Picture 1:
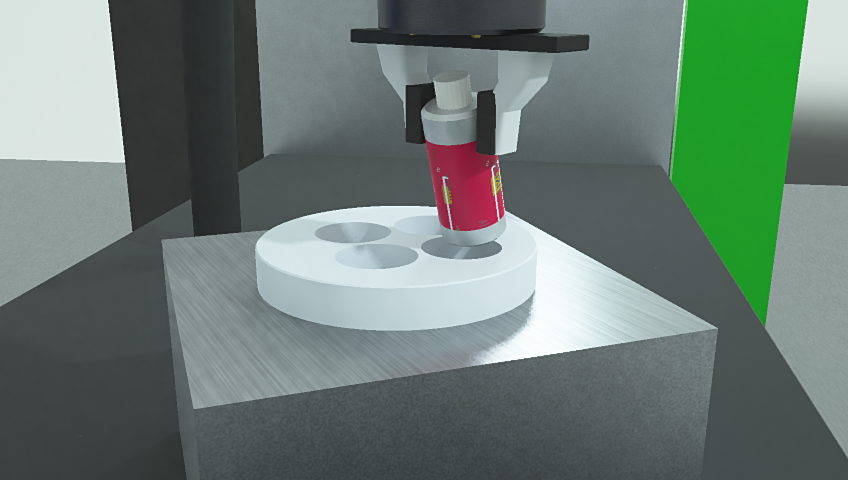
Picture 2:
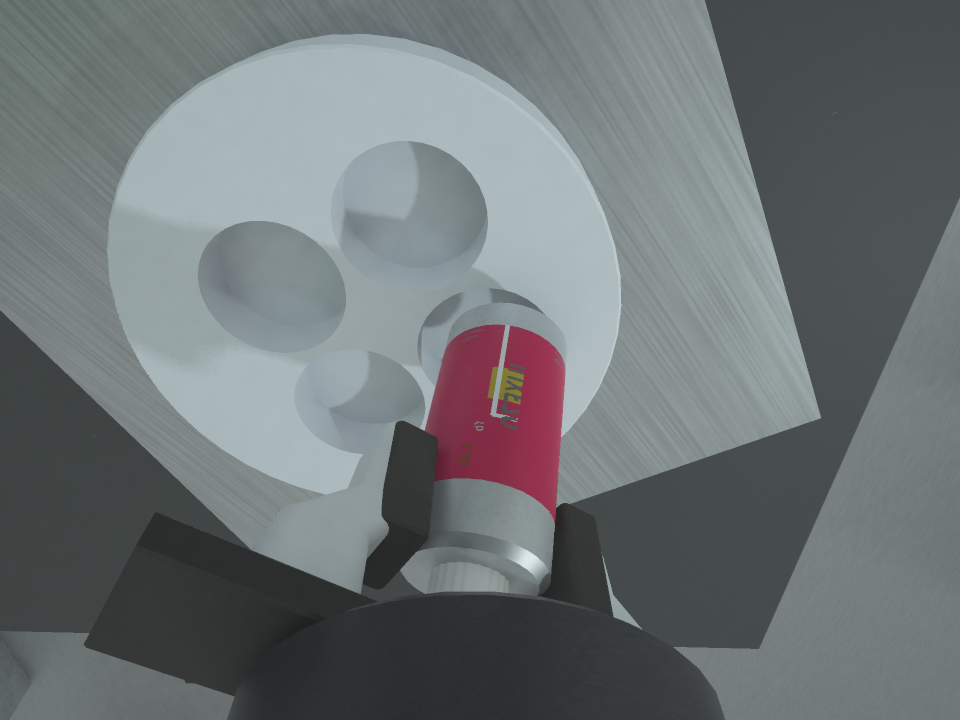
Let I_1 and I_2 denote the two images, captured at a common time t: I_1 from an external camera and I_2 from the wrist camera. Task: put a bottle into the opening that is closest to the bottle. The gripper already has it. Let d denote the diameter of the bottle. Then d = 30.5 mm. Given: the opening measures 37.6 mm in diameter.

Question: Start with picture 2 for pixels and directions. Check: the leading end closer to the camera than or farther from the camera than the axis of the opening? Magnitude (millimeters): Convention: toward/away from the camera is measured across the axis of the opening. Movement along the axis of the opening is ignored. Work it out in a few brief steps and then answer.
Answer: Picture 2: leading end at (507, 342), opening at (486, 350)
Picture 1: leading end at (474, 232), opening at (461, 247)
Let g be the gap along the axis, d the offset away from picture 2's camera, and s the offset to the right in picture 2
s ≈ 5.7 mm
In picture 2 it looks -2.3 mm out along the axis: 0.53 g + 0.85 d - 0.03 s = -2.3
In picture 1 it looks 6.8 mm out along the axis: 0.96 g - 0.29 d - 0.02 s = 6.8
Solving: g = 5.4 mm, d = -5.9 mm
So: 5.9 mm closer

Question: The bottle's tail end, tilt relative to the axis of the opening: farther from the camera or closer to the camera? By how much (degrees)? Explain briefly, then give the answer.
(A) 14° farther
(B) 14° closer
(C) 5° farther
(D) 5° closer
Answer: Leading end at (507, 342)
50 mm back along its center line: (480, 514)
If it were straight, that would be at (514, 478)
The difference has a component of 42.7 px farther from the camera
At about 3.63 px/mm, that's 42.7 / 3.63 = 11.8 mm
Its tail end leans asin(11.8 / 50) = 14° that way, so its leading end points closer to the camera
So: A

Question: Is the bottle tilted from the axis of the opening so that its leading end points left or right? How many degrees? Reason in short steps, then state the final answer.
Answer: Leading end at (507, 342)
50 mm back along its center line: (480, 514)
If it were straight, that would be at (514, 478)
The difference has a component of 34.8 px left
At about 5.05 px/mm, that's 34.8 / 5.05 = 6.9 mm
Its tail end leans asin(6.9 / 50) = 8° that way, so its leading end points right
So: 8° right
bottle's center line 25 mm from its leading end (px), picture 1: (467, 184)
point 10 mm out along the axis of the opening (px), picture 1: (461, 226)
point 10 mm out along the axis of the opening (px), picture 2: (486, 371)
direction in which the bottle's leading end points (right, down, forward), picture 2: [0.15, -0.73, 0.67]
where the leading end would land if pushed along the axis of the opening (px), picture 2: (507, 331)
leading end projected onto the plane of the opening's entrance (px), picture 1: (474, 243)
